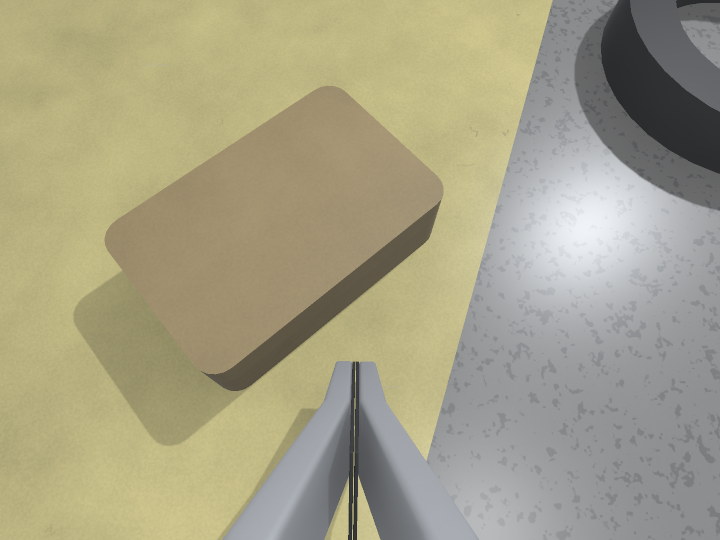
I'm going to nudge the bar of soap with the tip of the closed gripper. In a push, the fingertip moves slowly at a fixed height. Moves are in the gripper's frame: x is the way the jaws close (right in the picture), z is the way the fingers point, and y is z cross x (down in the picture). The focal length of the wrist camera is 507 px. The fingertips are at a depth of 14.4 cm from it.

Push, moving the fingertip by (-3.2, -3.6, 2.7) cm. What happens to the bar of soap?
It slides, and turns clockwise by about 25° (seen from above).

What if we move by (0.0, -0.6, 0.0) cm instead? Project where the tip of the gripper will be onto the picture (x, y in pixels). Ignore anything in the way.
(355, 377)

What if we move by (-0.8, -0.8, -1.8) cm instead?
(320, 402)

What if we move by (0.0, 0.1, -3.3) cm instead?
(353, 473)
